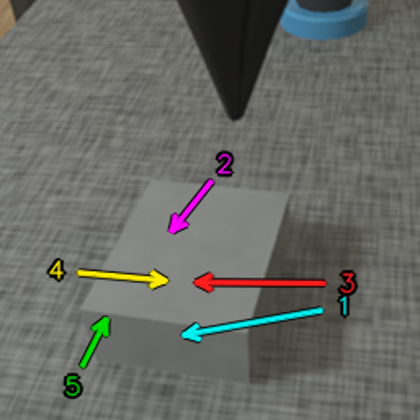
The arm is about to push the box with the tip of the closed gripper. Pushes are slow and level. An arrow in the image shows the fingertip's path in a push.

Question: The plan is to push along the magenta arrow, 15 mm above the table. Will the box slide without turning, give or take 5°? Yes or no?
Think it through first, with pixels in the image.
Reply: The push goes from [210, 181] to [172, 230].
In the image, it goes mostly down.
The center of mass is at [196, 273]. Projected to the push's height, it's at [197, 281].
The push's line passes left of the center of mass.
Pushing down, left of the center of mass, turns it counterclockwise.
Answer: No
